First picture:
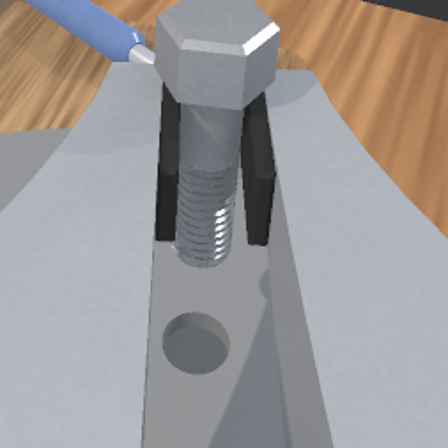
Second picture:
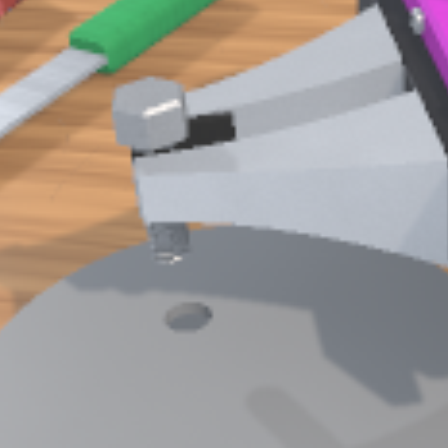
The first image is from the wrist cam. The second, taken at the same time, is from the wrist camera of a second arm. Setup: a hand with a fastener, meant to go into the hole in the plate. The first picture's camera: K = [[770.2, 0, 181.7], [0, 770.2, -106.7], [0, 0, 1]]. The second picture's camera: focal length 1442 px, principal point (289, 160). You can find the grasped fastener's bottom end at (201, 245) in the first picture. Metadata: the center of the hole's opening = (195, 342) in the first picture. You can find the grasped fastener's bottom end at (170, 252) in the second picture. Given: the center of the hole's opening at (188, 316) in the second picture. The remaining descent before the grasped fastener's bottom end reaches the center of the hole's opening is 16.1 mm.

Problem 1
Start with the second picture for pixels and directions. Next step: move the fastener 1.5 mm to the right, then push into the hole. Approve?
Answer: Yes. It's already straight, so go ahead.

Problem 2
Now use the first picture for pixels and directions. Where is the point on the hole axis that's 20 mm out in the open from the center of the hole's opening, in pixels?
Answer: (204, 231)

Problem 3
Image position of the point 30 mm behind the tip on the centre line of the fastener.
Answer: (215, 52)

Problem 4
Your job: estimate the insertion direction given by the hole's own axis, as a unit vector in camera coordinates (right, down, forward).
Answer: [-0.05, 0.93, 0.38]

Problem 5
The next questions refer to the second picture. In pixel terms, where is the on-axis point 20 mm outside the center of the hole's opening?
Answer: (176, 233)

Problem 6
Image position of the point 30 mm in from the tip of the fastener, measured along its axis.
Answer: (150, 117)

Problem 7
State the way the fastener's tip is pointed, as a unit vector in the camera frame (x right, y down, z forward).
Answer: [0.08, 0.85, 0.53]

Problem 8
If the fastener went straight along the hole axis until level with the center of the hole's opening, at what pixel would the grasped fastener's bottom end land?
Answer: (180, 318)

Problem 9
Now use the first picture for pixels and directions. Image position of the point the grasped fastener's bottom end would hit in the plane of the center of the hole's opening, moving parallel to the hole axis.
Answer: (195, 332)
